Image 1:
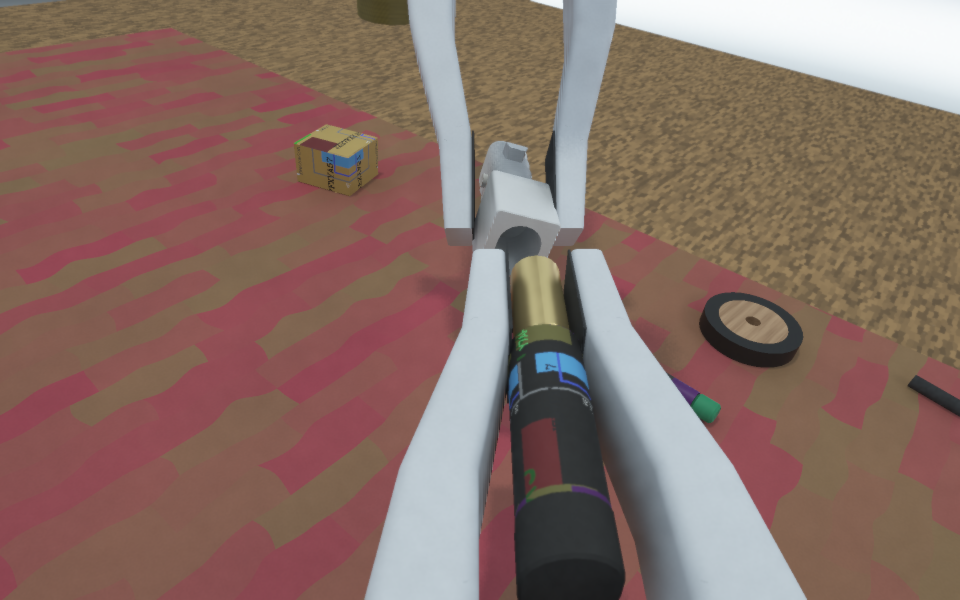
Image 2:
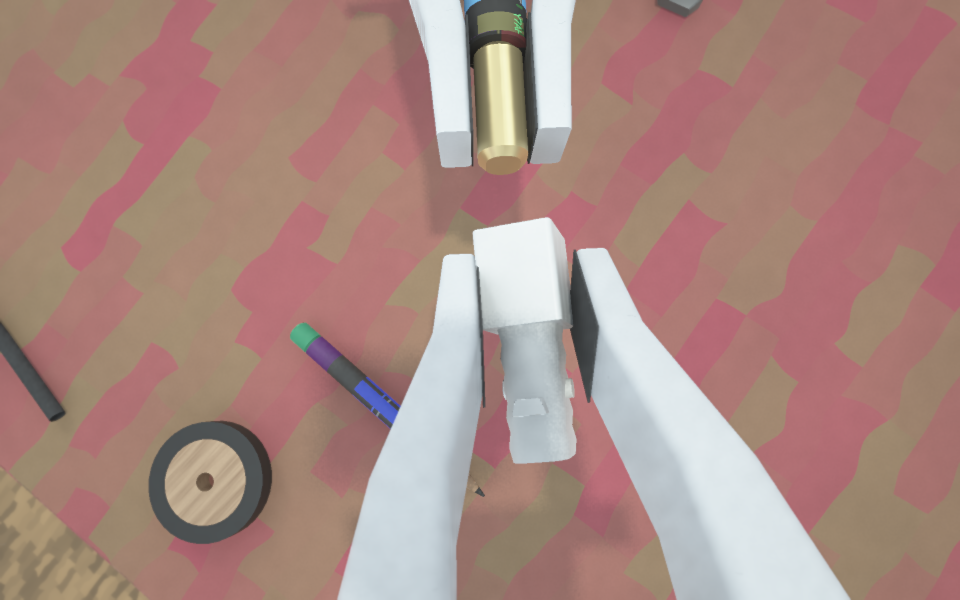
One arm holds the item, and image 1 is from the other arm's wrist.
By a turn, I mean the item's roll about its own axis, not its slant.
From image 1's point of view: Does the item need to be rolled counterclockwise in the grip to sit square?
yes
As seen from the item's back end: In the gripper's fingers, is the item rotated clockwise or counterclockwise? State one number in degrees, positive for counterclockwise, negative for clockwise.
17
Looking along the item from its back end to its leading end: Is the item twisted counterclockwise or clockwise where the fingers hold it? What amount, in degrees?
counterclockwise, 17 degrees
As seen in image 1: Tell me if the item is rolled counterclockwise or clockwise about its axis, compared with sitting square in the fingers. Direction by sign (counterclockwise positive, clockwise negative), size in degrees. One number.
-17
